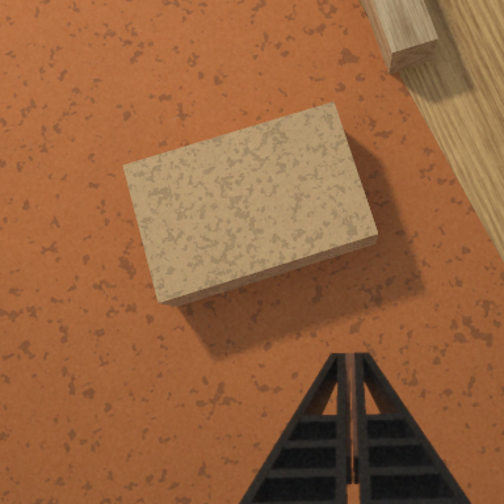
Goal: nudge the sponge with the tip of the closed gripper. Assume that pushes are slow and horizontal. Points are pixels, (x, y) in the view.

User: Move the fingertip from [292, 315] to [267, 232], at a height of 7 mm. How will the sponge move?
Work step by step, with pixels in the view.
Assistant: In the view, it goes mostly up.
The center of mass is at [253, 206]. Projected to the push's height, it's at [256, 209].
The push's line passes through the center of mass.
Pushing up, through the center of mass, slides it with almost no turn.
Answer: It slides along with almost no turn.
